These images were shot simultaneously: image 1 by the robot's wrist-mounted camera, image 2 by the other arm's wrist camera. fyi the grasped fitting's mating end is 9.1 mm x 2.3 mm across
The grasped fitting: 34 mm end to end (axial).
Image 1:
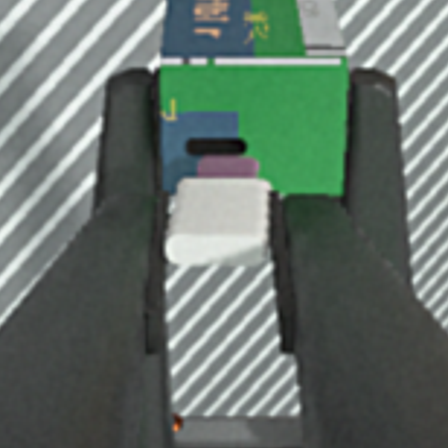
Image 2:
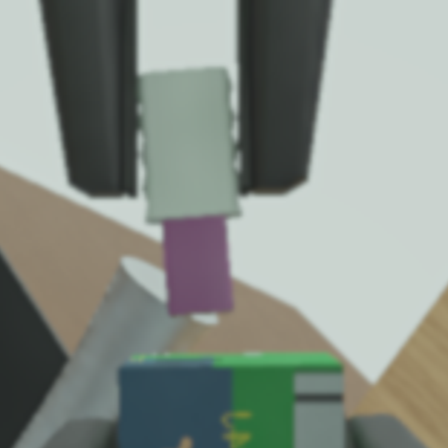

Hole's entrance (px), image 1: [216, 146]
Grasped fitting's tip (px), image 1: [229, 163]
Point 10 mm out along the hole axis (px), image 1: [216, 176]
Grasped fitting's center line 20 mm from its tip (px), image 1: [221, 210]
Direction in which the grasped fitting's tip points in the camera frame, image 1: [0.06, -0.35, 0.93]
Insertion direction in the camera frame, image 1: [-0.01, -0.50, 0.87]
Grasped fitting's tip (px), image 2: [200, 314]
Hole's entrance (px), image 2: [186, 360]
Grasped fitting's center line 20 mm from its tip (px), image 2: [190, 170]
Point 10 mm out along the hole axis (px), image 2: [185, 286]
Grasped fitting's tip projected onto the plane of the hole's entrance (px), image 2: [201, 360]
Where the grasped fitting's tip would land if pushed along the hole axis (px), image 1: [228, 145]
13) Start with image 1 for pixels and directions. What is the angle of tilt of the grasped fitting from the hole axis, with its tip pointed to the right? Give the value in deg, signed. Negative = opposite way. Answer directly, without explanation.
3.5
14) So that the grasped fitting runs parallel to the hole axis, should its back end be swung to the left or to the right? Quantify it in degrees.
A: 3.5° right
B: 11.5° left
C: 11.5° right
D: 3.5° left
A
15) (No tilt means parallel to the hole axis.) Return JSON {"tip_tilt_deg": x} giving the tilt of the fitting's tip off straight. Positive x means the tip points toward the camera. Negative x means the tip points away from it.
{"tip_tilt_deg": -8.9}
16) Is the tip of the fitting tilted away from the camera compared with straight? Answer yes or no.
yes
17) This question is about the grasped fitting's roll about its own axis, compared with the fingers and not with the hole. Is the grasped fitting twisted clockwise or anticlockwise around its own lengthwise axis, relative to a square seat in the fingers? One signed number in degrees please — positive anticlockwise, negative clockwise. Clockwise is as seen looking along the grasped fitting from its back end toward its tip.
-0.3
